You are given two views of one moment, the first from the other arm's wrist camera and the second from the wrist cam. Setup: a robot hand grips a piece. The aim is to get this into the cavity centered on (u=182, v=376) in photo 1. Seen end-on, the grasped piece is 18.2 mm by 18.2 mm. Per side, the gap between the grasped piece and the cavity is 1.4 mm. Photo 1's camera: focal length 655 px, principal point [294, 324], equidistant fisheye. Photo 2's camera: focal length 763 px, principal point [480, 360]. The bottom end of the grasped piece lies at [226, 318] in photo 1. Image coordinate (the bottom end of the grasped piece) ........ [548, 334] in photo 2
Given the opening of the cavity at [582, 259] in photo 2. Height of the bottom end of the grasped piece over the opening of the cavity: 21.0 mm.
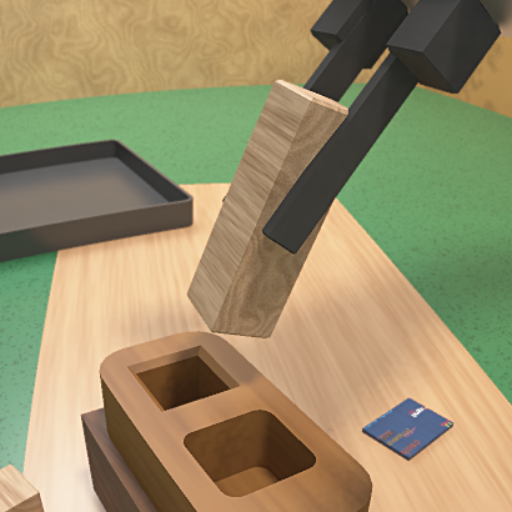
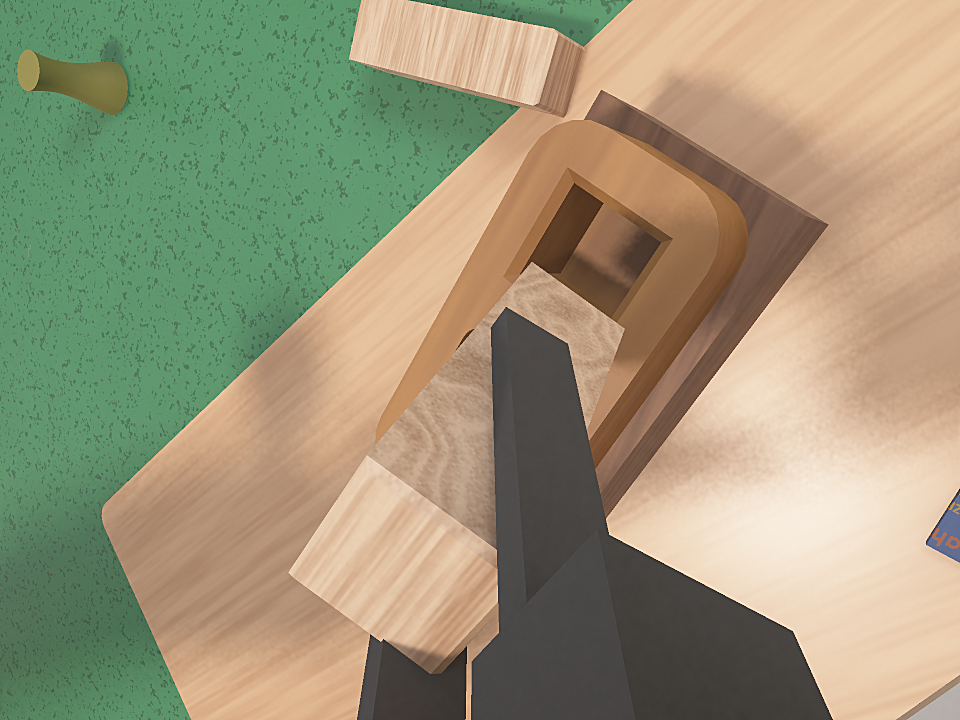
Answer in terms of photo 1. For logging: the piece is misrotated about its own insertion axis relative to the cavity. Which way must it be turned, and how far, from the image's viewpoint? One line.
counterclockwise 5 degrees
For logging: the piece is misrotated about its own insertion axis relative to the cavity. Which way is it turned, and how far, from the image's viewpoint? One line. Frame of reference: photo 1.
clockwise 5 degrees
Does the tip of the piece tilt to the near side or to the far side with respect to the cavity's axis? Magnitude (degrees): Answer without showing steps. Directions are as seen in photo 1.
near side, 3 deg
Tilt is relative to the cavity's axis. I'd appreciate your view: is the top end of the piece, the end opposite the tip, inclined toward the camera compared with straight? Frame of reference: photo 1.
No
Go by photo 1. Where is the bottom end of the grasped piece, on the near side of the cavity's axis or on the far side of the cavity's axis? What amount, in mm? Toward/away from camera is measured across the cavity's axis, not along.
near side, 3.4 mm
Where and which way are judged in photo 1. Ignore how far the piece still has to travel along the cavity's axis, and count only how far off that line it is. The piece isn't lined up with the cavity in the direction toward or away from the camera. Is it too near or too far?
Too near
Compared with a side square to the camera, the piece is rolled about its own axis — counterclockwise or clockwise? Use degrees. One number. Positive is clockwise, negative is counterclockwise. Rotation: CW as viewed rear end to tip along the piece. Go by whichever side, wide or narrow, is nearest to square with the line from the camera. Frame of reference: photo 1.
-35
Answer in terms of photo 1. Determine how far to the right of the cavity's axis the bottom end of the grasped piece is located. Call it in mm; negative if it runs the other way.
12.6
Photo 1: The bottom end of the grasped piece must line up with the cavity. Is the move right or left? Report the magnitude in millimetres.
left, 12.6 mm
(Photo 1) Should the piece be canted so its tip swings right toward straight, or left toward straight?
Right
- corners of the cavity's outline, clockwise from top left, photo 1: [135, 368], [197, 349], [231, 384], [165, 405]
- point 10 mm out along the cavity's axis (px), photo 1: [181, 347]
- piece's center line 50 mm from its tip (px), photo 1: [300, 148]
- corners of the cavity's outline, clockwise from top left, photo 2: [569, 181], [657, 242], [595, 336], [515, 274]
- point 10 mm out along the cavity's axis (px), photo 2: [560, 258]
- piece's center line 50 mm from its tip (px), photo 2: [447, 500]
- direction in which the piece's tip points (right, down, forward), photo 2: [0.30, -0.39, 0.87]
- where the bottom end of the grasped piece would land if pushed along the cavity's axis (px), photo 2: [596, 326]
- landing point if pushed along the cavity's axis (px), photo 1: [226, 382]
